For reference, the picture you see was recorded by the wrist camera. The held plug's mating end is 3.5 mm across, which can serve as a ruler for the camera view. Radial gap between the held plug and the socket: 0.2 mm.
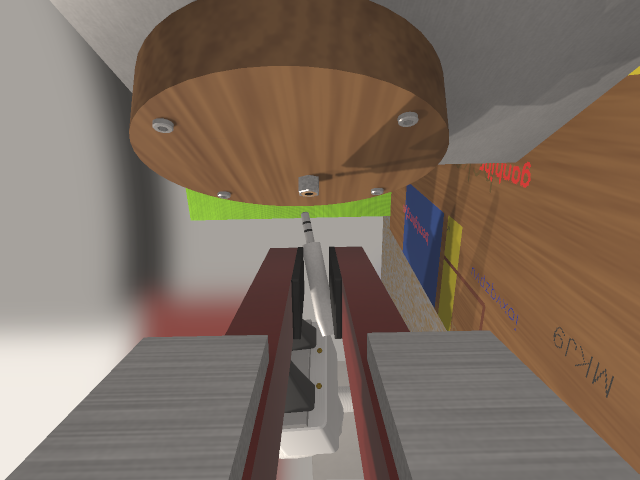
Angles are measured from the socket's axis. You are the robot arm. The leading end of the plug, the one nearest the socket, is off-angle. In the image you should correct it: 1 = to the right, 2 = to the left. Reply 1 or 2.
1
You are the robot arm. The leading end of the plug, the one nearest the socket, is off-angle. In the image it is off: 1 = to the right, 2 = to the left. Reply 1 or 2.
2
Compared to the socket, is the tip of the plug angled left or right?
Left.
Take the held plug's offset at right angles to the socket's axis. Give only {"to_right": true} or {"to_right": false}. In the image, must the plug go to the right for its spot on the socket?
{"to_right": true}
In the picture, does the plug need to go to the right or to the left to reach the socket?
It needs to go to the right.
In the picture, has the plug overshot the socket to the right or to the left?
It has overshot to the left.
